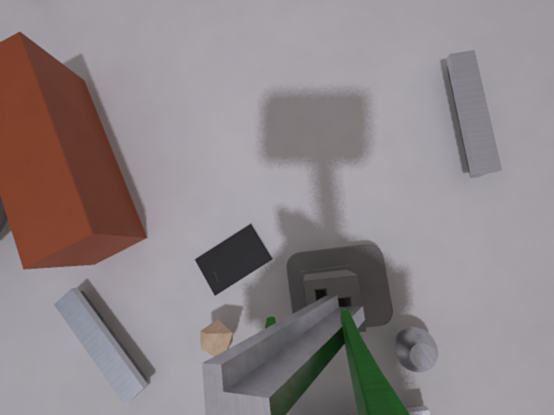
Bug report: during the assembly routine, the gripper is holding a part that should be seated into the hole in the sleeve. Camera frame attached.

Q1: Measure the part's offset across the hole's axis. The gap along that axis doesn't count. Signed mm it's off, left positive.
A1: -4 mm
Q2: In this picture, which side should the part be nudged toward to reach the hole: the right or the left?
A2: It should be nudged toward the left.
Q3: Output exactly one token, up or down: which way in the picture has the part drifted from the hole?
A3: down
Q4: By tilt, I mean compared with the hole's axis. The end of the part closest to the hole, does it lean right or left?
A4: It leans right.
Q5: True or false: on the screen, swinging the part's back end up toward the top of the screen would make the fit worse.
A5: False
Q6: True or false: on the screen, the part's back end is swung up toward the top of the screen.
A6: False
